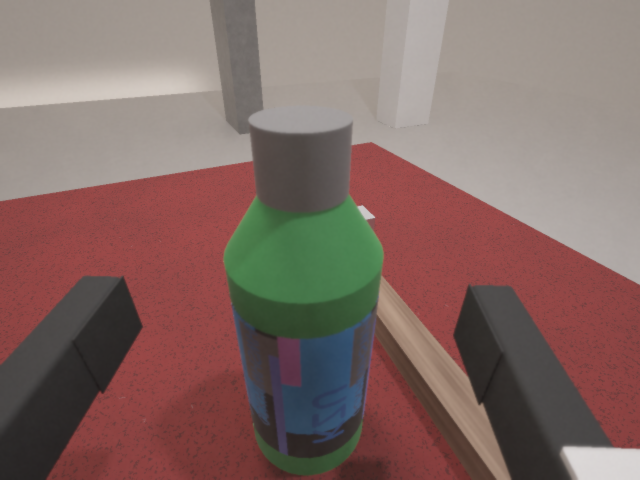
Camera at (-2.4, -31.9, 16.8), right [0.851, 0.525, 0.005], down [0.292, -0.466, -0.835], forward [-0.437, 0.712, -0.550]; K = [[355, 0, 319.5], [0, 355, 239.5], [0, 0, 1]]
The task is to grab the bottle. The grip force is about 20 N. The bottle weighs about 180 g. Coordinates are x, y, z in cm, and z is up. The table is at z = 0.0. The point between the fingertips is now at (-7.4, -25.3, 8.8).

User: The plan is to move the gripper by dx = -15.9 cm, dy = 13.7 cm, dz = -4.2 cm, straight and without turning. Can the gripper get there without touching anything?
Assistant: No.

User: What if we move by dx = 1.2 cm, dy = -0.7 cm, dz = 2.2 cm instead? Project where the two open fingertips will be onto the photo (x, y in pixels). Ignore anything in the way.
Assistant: (115, 270) and (522, 280)
